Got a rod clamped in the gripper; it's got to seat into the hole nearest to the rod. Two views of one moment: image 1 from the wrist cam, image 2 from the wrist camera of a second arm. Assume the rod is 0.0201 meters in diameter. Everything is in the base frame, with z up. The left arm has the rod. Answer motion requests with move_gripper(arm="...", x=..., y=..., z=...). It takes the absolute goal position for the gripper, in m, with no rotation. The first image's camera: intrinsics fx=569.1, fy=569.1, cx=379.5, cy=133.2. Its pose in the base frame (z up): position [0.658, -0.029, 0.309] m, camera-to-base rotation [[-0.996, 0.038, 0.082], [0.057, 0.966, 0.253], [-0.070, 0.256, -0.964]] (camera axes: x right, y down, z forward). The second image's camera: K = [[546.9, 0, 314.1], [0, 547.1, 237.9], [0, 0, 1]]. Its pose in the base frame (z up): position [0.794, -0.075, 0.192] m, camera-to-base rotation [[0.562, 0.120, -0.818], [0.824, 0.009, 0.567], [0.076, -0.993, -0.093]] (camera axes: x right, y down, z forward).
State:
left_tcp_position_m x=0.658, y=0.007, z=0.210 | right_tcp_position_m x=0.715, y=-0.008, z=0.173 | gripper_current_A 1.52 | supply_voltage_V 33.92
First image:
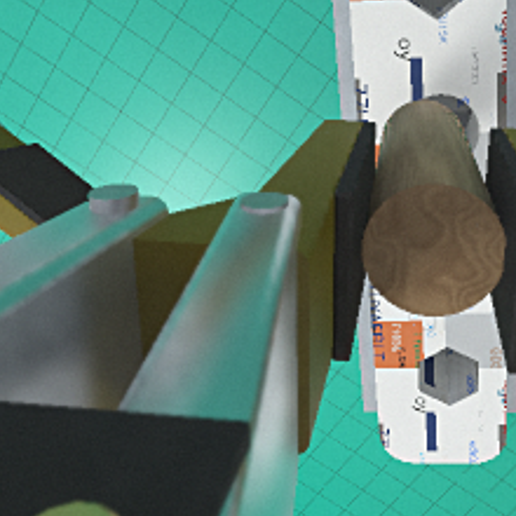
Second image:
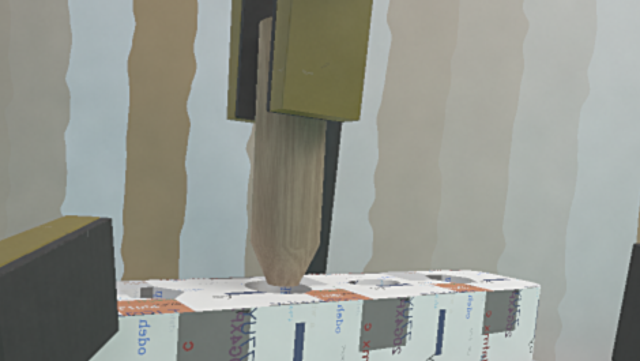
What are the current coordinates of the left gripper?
x=0.658, y=0.007, z=0.210
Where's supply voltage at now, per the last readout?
33.92 V
